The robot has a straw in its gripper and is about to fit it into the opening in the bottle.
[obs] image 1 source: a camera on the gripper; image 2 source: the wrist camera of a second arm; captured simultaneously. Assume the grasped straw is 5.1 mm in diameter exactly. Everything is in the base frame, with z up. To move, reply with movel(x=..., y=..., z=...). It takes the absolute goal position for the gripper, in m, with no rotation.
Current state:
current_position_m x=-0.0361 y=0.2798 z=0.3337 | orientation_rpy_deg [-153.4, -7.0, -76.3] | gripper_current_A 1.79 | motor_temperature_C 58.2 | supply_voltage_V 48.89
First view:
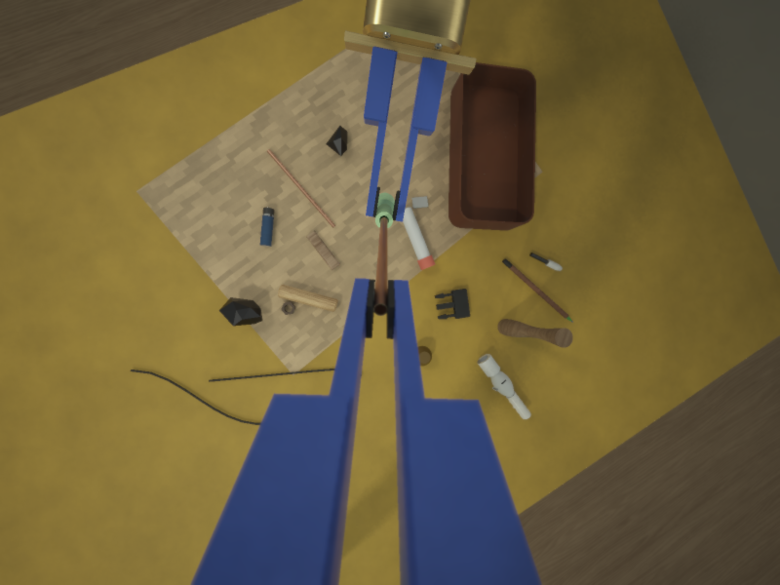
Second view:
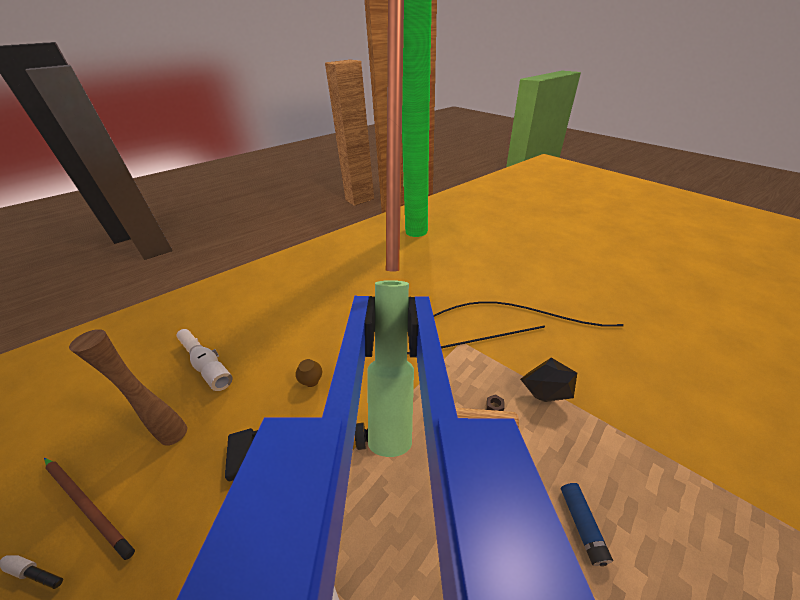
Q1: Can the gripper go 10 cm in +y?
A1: movel(x=-0.0361, y=0.3798, z=0.3337)
